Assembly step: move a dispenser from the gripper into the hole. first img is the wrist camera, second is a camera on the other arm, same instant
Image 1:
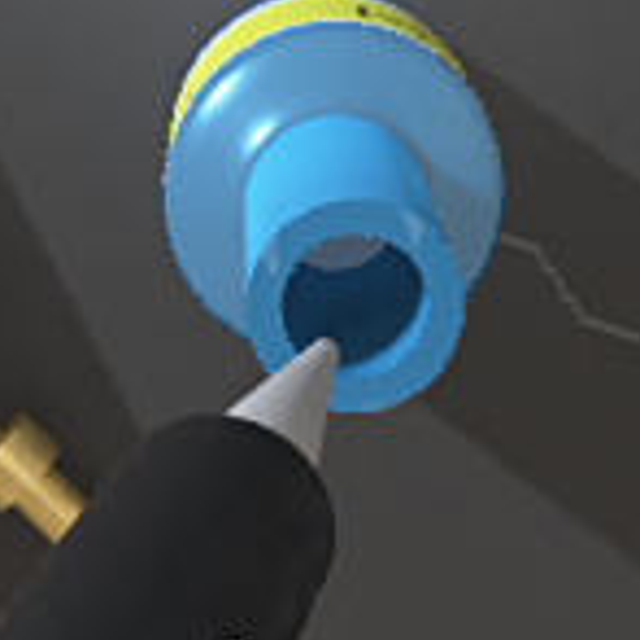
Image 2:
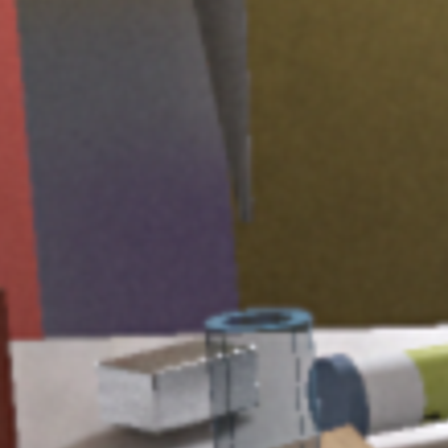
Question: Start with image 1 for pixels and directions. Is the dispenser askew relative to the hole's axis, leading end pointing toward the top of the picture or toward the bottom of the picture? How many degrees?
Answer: 0 deg
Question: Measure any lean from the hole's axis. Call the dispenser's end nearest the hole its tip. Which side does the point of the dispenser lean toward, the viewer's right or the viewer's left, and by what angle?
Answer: The viewer's right, 10°
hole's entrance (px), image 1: (354, 307)
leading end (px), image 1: (325, 352)
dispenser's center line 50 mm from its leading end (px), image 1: (182, 588)
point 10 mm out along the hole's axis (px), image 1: (360, 338)
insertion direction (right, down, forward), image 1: [0.07, -0.30, 0.95]
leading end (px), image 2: (246, 222)
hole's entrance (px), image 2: (258, 319)
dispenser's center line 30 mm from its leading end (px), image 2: (221, 19)
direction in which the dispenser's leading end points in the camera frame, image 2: [0.12, 0.99, -0.09]
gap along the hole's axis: 14.0 mm
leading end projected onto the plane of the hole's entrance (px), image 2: (253, 317)
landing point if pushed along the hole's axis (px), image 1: (319, 307)
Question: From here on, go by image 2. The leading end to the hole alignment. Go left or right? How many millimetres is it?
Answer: right, 0.6 mm
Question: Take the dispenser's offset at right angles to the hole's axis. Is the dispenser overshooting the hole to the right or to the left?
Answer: left
